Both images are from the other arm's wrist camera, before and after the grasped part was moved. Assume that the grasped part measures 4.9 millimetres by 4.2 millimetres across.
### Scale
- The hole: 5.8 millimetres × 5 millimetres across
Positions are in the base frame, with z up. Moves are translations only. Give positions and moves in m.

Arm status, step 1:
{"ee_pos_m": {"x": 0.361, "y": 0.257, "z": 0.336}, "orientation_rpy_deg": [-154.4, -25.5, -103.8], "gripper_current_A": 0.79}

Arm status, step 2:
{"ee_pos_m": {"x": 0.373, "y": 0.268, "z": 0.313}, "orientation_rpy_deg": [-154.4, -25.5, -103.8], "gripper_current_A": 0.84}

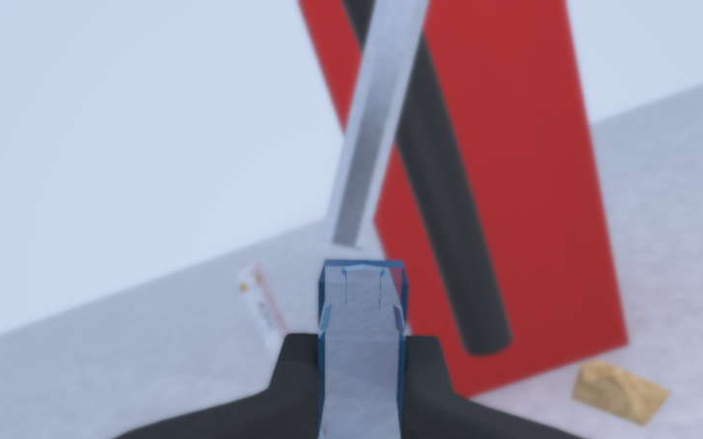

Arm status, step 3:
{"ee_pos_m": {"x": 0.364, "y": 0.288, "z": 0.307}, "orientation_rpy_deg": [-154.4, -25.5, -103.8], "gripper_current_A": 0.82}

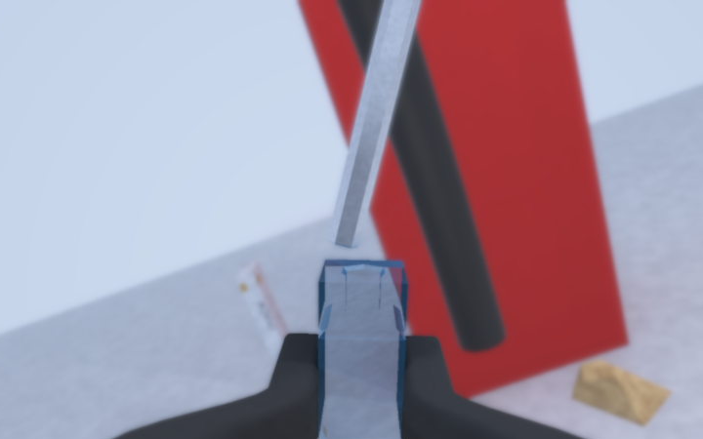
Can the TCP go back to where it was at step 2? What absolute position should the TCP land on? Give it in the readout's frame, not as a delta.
{"x": 0.373, "y": 0.268, "z": 0.313}
